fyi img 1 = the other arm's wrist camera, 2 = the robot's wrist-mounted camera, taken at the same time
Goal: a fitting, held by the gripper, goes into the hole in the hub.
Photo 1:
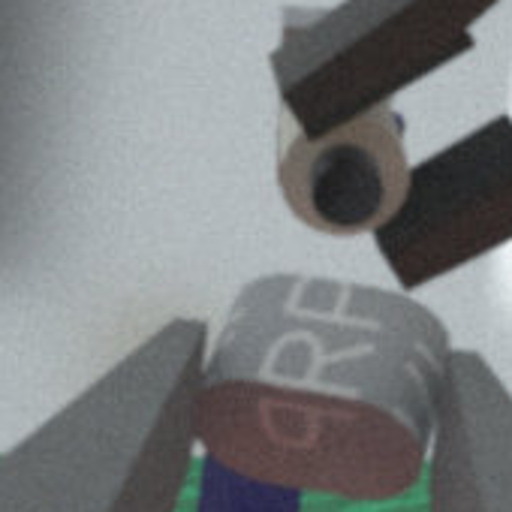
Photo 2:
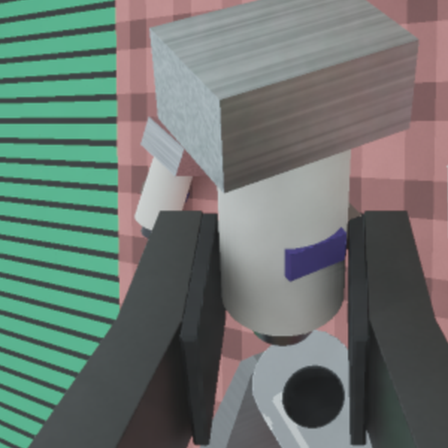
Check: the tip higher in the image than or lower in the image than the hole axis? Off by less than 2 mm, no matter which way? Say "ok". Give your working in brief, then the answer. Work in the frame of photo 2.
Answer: Tip at (282, 323), hole at (313, 396)
Gap along the axis ≈ 25.0 mm
Pushed straight in, it lands at (309, 365)
Its miss has a component of 31.0 px toward the top of the picture
Scale that way ≈ 5.72 px/mm
Offset = 31.0 / 5.72 = 5.4 mm
So: Higher
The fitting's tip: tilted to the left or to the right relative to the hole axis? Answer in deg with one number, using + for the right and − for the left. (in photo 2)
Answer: -9
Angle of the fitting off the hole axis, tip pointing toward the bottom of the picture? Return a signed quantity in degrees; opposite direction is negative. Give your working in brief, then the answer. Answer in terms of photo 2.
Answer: Tip at (282, 323)
30 mm back along its center line: (283, 161)
If it were straight, that would be at (237, 249)
The difference has a component of 97.6 px toward the top of the picture
At about 7.28 px/mm, that's 97.6 / 7.28 = 13.4 mm
Its tail end leans asin(13.4 / 30) = 27° that way, so its tip points toward the bottom of the picture
So: 27
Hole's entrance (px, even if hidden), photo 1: (333, 330)
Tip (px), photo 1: (347, 194)
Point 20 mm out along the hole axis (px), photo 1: (374, 214)
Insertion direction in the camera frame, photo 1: [-0.19, 0.64, -0.74]
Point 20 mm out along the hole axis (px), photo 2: (292, 366)
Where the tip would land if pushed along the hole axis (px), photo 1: (293, 335)
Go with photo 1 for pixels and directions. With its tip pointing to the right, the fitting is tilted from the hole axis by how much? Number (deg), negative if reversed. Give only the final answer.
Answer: 11
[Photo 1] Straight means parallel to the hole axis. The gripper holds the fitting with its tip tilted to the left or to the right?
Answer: The tip is tilted to the right.
